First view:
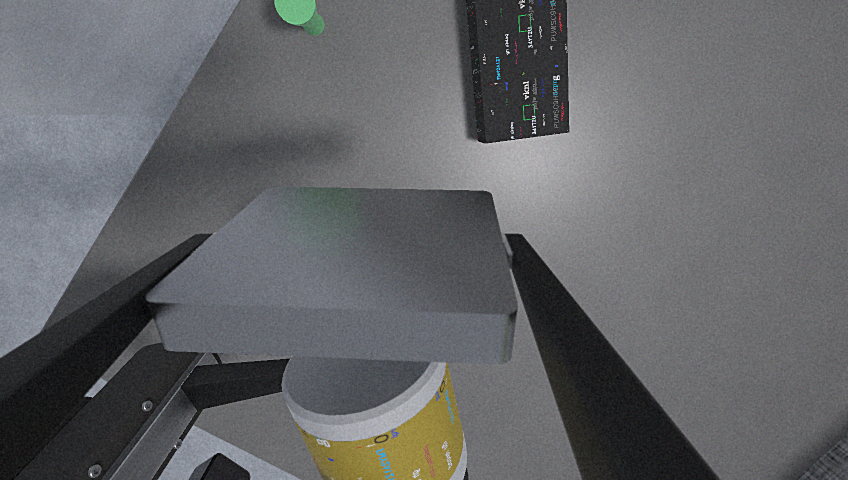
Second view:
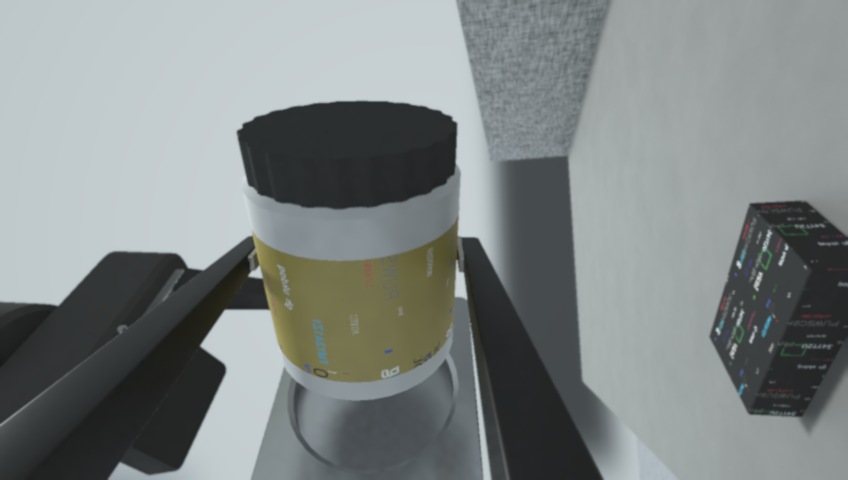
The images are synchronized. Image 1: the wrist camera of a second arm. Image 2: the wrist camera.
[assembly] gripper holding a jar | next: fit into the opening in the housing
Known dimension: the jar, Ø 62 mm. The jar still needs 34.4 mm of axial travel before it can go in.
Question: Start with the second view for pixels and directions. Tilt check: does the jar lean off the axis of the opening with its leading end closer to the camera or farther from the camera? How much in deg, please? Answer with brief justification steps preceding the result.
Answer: Leading end at (368, 334)
50 mm back along its center line: (358, 211)
If it were straight, that would be at (353, 229)
The difference has a component of 19.4 px farther from the camera
At about 2.07 px/mm, that's 19.4 / 2.07 = 9.4 mm
Its rear end leans asin(9.4 / 50) = 11° that way, so its leading end points closer to the camera
=> closer, 11 degrees
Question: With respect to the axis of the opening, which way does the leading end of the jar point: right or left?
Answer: left
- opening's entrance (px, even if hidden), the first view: (354, 275)
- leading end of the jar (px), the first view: (361, 352)
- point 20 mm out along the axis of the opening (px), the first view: (358, 322)
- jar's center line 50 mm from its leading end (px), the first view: (391, 440)
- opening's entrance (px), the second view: (374, 383)
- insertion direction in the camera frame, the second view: [0.00, 0.75, 0.66]
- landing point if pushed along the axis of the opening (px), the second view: (375, 383)
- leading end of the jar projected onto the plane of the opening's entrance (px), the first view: (354, 274)
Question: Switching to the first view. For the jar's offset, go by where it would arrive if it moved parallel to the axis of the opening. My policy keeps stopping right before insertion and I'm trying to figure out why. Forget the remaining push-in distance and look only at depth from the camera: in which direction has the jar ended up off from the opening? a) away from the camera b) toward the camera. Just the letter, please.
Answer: a
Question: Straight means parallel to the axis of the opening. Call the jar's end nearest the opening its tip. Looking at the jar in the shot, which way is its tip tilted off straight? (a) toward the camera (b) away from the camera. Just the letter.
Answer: b
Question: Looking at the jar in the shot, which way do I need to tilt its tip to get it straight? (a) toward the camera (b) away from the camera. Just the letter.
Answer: a
